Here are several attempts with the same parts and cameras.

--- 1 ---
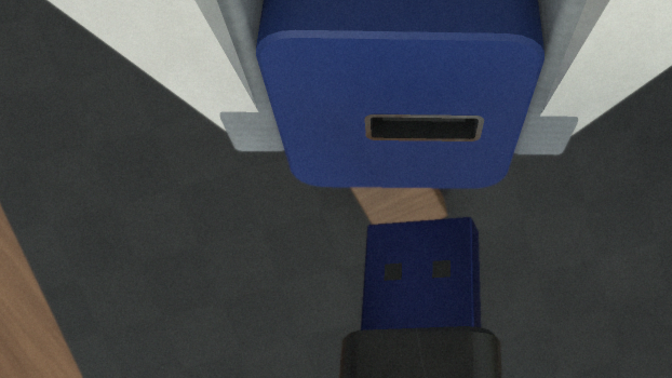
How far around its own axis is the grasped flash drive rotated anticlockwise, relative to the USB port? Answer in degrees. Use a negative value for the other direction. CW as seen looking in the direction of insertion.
16

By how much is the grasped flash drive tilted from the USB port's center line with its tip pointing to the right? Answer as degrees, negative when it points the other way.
1

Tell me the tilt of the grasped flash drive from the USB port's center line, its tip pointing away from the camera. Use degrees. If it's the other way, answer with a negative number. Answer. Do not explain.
0
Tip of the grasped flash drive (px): [423, 227]
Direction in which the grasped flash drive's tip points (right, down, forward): [0.02, -0.85, 0.52]
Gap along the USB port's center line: 10.8 mm

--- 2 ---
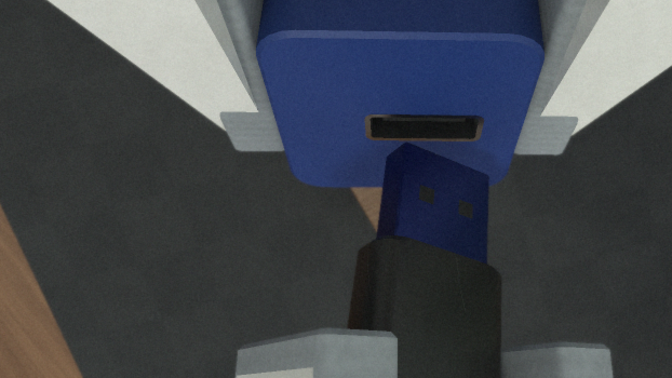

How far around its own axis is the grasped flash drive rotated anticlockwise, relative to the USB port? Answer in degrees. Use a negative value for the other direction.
-31

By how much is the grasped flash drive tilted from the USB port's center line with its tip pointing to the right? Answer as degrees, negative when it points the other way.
5

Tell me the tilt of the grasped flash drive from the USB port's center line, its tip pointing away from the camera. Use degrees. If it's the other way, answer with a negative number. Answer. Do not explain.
4
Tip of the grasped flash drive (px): [438, 165]
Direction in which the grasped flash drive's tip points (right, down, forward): [0.08, -0.82, 0.57]
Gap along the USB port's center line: 3.1 mm

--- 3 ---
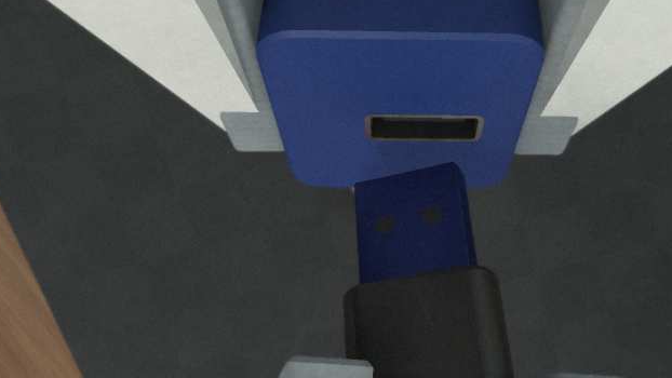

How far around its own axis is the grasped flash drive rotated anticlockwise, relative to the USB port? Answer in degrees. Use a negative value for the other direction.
19

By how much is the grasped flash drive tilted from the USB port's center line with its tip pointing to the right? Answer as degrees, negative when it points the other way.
-6

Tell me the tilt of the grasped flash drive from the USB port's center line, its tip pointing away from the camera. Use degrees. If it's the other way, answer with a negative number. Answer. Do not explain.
-1
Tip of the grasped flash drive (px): [409, 178]
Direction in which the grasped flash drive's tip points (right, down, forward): [-0.10, -0.86, 0.50]
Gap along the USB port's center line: 5.9 mm

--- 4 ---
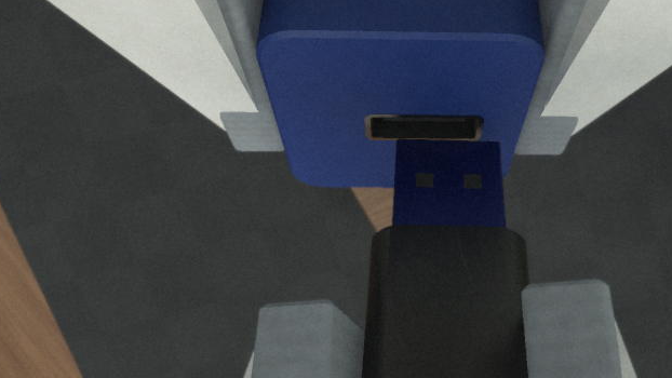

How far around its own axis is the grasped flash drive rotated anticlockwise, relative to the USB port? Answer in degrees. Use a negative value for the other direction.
1

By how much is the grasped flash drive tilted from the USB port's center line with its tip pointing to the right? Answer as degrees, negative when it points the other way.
1

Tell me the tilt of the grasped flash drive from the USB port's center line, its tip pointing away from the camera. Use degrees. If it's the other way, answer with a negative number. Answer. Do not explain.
7
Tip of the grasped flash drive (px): [447, 150]
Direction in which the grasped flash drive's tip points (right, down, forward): [0.02, -0.78, 0.63]
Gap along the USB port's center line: 1.8 mm

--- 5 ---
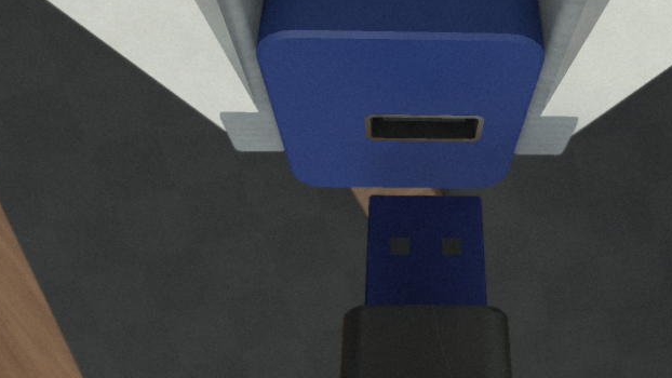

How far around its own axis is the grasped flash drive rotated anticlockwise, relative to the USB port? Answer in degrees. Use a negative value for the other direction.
0

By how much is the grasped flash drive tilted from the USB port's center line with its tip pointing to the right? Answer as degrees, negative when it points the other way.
0

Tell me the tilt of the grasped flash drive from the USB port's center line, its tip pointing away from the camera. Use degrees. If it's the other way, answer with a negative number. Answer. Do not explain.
0
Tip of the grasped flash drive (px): [424, 203]
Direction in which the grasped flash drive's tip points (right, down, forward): [0.00, -0.85, 0.52]
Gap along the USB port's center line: 9.4 mm

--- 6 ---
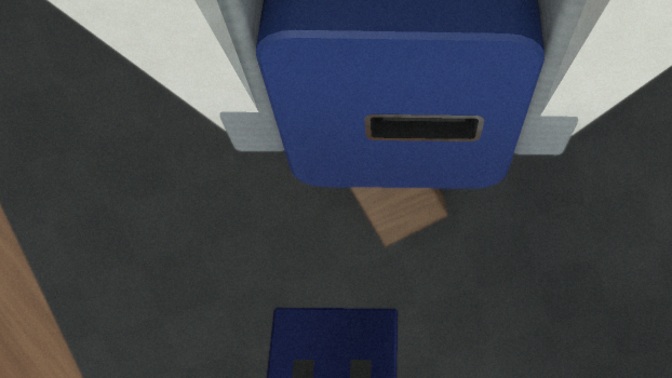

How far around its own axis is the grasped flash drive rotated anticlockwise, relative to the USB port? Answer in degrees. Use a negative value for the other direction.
0

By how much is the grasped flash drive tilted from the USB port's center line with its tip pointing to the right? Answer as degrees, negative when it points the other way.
0

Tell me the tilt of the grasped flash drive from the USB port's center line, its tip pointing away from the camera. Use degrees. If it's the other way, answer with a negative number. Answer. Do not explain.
-1
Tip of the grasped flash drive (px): [337, 313]
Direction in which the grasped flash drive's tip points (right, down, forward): [0.00, -0.86, 0.51]
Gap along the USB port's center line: 21.4 mm

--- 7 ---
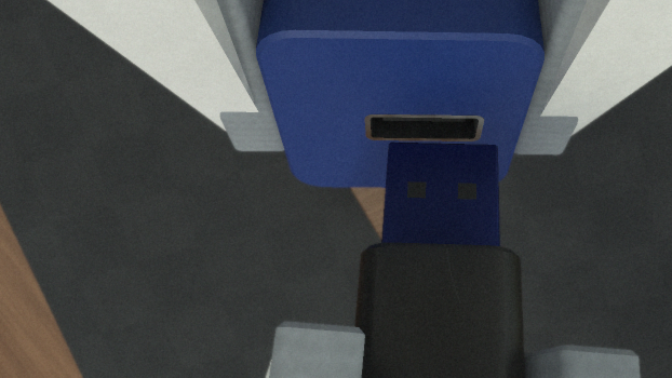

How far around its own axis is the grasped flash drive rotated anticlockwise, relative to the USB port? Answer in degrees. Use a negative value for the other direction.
3

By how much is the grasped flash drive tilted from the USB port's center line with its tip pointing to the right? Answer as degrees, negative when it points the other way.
2

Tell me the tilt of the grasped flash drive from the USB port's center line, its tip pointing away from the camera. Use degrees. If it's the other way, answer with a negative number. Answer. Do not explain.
-1
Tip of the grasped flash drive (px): [442, 151]
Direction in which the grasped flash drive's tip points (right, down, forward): [0.04, -0.86, 0.51]
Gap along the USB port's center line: 3.8 mm

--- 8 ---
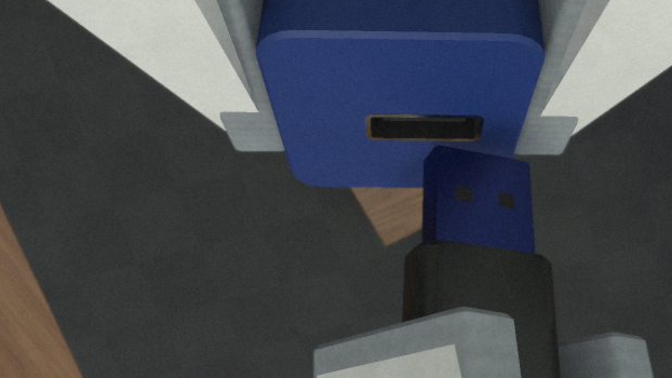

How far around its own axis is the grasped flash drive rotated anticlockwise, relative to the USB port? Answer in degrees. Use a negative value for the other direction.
-17

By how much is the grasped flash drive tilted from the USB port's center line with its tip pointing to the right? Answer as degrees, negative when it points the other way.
2

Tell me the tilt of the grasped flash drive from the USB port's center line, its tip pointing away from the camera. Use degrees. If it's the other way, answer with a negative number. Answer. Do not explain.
0
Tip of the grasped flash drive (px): [476, 160]
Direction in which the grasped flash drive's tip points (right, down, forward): [0.03, -0.85, 0.52]
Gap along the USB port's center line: 2.2 mm
